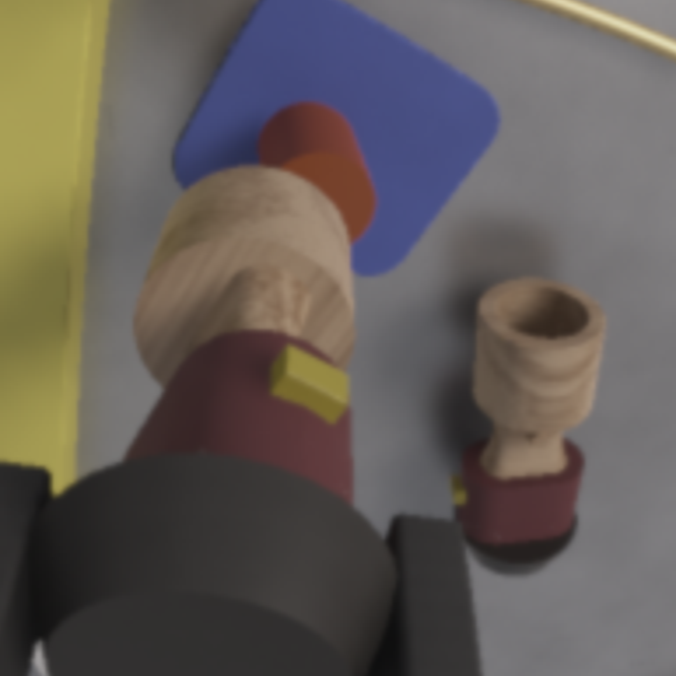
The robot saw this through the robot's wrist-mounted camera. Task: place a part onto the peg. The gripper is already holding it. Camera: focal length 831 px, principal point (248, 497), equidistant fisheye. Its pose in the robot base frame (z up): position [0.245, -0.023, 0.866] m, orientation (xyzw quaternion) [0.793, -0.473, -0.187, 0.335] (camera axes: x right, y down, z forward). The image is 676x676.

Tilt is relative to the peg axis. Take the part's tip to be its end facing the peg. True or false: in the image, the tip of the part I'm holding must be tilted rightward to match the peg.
False

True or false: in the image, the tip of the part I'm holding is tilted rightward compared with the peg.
True

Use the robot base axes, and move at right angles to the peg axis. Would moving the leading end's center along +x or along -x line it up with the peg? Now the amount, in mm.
+x, 4.6 mm

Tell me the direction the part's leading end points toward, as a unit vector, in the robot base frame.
[0.04, -0.08, -1.00]

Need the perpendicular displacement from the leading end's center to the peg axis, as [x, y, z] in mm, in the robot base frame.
[4.6, -11.1, 0.0]

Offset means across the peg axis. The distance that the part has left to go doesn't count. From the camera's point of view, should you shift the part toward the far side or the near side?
The far side

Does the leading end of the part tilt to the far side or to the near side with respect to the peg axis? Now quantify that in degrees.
Far side, 1 degree

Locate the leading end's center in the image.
(254, 252)

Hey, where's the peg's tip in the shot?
(319, 204)

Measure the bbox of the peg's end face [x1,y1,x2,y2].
[263, 153, 376, 253]

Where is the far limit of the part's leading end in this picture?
(267, 330)

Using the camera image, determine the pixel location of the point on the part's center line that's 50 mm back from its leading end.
(224, 475)

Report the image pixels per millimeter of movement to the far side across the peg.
5.1

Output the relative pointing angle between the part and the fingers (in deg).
0 degrees

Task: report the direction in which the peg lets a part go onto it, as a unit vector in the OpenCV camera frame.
[-0.02, -0.71, 0.71]

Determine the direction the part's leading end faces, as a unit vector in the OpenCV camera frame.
[0.07, -0.70, 0.71]

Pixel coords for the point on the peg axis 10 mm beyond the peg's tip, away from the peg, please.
(325, 229)

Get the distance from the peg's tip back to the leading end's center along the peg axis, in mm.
20.4 mm

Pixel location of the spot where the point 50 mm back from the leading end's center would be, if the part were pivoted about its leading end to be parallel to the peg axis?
(267, 477)

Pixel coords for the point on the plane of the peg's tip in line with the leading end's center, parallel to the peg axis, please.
(251, 197)
